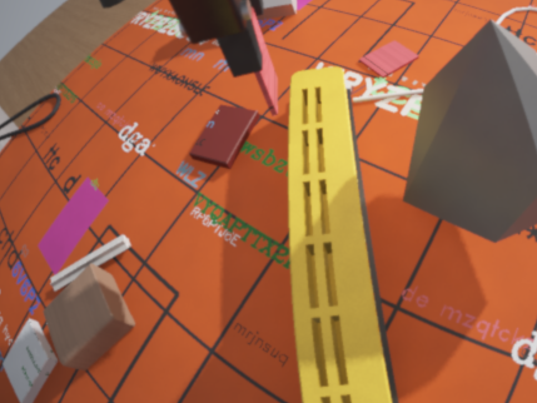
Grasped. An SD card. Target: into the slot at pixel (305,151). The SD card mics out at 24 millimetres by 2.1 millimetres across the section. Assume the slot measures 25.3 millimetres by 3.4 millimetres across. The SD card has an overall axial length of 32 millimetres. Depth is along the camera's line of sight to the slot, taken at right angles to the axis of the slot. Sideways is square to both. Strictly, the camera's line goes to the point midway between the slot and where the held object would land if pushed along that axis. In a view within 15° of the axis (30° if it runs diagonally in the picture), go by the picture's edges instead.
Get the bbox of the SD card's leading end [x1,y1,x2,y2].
[272, 77, 278, 116]
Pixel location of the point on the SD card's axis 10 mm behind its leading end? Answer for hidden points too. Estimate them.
x=266, y=74
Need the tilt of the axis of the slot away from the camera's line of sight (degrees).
38°
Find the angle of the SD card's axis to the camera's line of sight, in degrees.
56°
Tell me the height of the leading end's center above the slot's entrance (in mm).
36.2 mm
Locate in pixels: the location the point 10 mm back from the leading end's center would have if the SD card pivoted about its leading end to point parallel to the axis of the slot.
x=268, y=75
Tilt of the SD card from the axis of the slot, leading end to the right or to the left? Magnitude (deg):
Right, 3°
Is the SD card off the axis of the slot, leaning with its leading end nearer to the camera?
Yes
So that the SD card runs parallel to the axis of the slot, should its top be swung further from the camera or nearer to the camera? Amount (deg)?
Nearer, 7°
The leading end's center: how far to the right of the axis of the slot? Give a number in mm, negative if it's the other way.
-5.0
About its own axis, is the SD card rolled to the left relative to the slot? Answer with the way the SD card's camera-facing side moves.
No
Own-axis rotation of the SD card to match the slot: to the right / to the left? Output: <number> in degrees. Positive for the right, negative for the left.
-6
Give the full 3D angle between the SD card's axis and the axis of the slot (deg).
8°
